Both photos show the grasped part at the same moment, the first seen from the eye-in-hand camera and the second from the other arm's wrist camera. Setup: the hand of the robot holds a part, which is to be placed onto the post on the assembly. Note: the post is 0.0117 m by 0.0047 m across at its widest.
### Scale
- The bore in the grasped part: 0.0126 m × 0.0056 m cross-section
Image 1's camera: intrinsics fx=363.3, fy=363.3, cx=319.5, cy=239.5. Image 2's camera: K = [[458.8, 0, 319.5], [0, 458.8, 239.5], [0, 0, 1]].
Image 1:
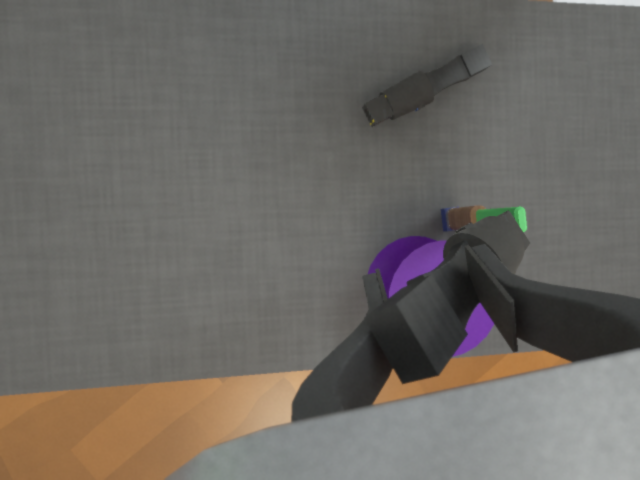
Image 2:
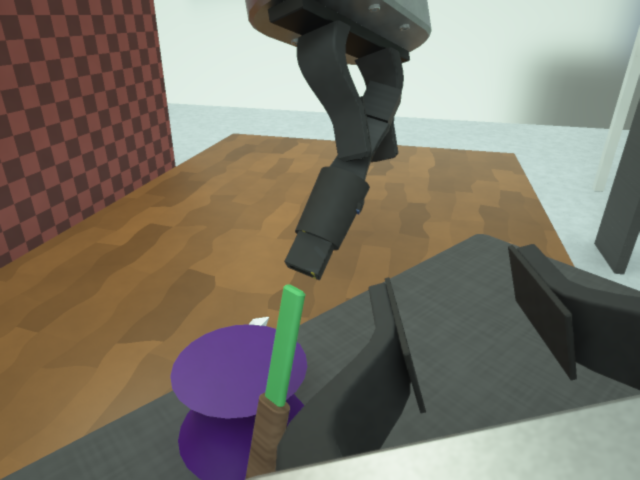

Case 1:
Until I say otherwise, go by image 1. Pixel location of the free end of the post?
(521, 219)

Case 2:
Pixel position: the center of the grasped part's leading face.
(509, 231)

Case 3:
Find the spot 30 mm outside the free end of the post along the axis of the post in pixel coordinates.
(557, 220)

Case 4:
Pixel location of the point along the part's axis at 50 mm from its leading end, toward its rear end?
(473, 268)

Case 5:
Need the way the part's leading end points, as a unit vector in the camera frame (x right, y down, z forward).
[0.62, -0.26, 0.74]

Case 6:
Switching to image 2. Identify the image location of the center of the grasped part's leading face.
(302, 271)

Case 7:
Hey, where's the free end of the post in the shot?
(294, 288)

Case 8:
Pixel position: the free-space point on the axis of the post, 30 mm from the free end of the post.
(306, 222)

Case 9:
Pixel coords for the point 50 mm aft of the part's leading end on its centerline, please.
(345, 178)

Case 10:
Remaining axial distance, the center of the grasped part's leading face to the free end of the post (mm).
5.2 mm

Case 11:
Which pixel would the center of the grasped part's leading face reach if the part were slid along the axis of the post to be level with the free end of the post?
(300, 282)

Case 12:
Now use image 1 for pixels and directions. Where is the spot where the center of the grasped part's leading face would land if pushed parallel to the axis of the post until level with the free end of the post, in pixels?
(504, 231)

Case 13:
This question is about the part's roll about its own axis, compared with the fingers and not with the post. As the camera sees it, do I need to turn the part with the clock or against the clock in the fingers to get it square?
with

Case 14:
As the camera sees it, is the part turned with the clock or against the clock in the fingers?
against

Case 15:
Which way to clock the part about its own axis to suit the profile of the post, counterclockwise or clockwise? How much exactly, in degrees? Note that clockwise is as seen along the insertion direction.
clockwise, 25.6°

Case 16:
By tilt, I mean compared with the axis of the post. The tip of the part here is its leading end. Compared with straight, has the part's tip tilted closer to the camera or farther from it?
Farther from the camera.

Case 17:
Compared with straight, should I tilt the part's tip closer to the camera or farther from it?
Closer to the camera.

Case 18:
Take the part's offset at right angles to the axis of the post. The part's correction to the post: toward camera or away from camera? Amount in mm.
Away from camera, 6.9 mm.

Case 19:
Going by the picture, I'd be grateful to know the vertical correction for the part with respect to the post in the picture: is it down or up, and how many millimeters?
Up, 5.5 mm

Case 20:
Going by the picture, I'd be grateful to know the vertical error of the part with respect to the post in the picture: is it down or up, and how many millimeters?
Down, 5.5 mm

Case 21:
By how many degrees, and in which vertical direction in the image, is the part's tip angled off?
13.9° up

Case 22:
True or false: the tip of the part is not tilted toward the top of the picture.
False
